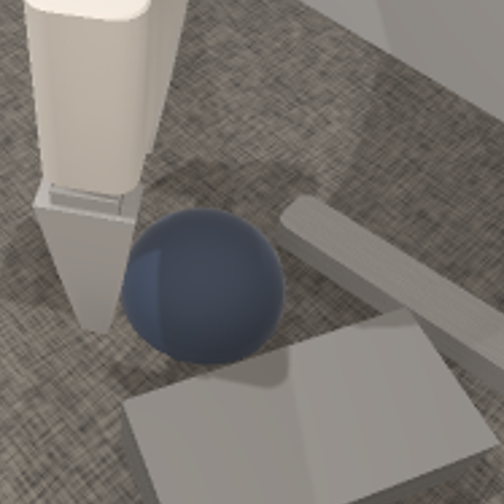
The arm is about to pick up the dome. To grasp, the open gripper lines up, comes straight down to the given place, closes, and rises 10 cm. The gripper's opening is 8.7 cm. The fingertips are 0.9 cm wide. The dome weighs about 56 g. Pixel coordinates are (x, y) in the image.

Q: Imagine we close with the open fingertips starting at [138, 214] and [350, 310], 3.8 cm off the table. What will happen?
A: The fingers miss it, and close on air.
